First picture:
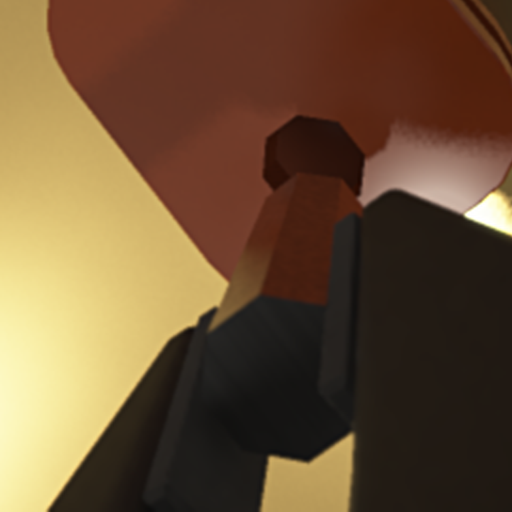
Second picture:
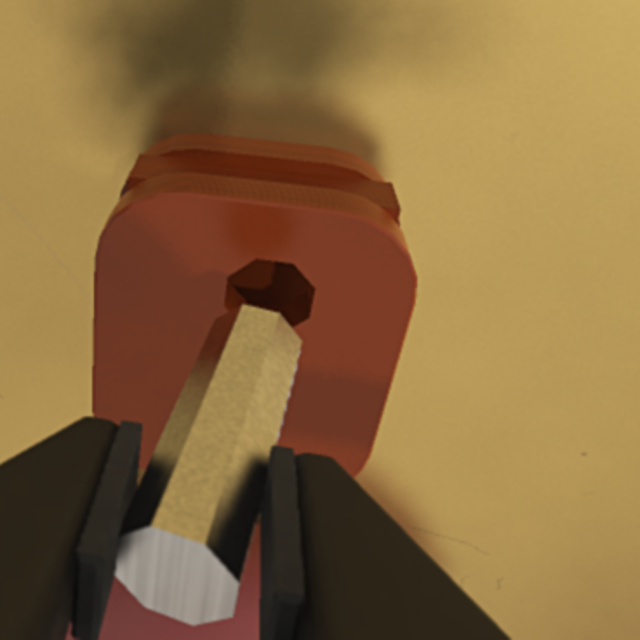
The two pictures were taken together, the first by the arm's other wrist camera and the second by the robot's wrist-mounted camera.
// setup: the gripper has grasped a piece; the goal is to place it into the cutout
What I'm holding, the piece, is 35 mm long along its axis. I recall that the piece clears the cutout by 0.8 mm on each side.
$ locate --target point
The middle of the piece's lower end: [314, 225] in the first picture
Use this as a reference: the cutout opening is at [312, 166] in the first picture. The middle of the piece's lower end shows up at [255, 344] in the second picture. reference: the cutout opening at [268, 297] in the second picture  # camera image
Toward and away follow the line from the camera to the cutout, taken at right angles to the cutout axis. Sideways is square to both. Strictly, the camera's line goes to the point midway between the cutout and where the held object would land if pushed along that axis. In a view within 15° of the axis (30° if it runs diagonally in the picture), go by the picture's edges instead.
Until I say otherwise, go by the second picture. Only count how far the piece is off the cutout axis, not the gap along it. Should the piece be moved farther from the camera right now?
Yes
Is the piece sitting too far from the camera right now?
No
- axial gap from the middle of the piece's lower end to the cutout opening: 15.4 mm
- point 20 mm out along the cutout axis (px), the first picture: [275, 230]
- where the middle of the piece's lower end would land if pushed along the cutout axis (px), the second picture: [258, 279]
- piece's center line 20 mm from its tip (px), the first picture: [300, 296]
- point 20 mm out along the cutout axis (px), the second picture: [266, 387]
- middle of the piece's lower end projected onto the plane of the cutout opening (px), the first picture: [338, 176]
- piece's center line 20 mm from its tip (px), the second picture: [215, 456]
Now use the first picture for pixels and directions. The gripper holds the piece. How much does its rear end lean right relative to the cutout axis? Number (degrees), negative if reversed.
4
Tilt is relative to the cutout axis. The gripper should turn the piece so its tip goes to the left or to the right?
So the tip goes to the right.
